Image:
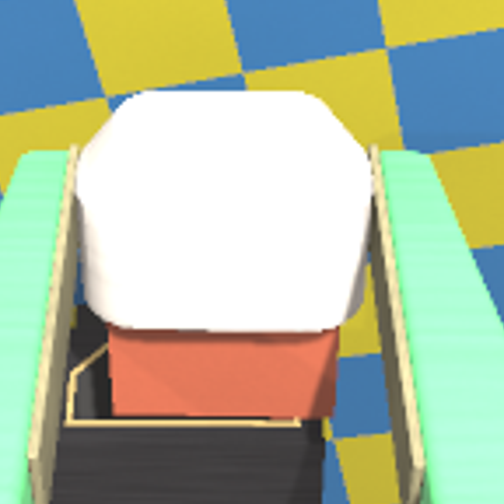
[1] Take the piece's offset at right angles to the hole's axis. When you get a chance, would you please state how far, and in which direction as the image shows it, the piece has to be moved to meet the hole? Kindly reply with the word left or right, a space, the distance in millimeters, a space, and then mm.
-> left 4.4 mm
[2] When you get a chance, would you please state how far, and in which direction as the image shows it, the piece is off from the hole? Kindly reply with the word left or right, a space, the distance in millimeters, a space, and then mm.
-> right 4.4 mm
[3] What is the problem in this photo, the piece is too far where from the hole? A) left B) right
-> B
